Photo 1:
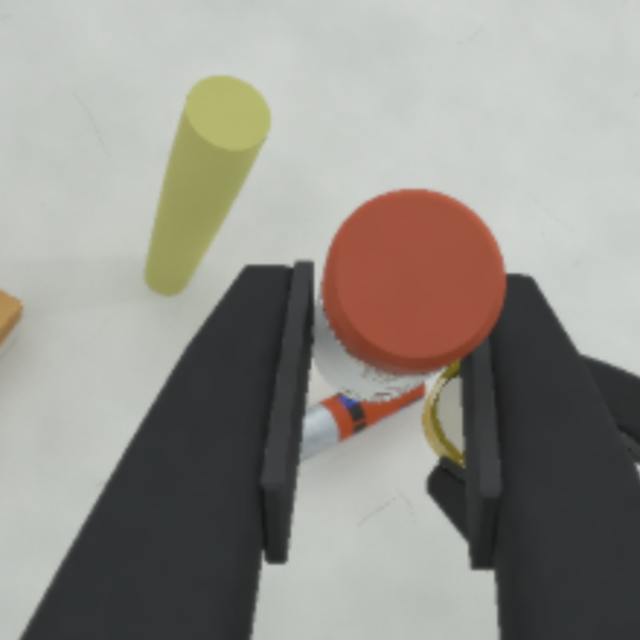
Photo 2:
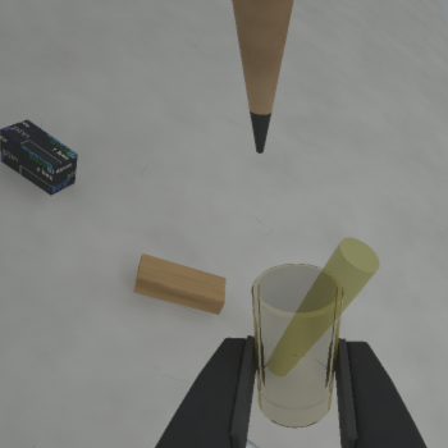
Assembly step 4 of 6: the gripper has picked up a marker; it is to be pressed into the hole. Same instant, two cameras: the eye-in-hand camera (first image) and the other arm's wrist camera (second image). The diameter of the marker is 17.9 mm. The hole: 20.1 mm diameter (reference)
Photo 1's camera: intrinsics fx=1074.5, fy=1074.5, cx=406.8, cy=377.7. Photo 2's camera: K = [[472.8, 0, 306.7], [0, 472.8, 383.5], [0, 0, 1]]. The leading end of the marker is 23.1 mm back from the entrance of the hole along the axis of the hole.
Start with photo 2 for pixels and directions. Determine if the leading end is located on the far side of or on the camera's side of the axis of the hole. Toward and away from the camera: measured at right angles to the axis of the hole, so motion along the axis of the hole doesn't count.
Far side

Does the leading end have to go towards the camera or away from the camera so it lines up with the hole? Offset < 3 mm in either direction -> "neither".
Towards
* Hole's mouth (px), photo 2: (297, 288)
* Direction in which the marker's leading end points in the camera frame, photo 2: [-0.10, 0.62, 0.78]
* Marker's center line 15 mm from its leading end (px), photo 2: (261, 84)
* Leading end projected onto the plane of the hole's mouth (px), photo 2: (262, 236)

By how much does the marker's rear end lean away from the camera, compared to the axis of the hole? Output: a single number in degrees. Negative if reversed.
-5

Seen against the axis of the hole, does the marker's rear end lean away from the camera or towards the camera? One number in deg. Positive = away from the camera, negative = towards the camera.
-5

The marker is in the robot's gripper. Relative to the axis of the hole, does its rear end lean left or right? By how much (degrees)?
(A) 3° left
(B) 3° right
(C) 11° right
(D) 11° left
B
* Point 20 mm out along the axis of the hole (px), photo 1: (499, 401)
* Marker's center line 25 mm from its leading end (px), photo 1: (364, 350)
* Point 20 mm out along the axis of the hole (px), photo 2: (299, 212)
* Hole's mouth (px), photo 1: (488, 408)
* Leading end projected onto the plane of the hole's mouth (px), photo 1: (355, 379)

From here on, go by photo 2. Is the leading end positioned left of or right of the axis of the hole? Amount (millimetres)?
9.2 mm left

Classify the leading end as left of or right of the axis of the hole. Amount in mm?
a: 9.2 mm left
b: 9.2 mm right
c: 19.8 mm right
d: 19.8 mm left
a
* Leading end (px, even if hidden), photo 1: (352, 367)
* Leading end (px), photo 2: (259, 151)
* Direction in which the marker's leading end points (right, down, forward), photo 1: [-0.12, 0.09, 0.99]

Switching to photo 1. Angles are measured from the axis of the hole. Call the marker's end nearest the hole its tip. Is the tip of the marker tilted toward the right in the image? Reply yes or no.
no
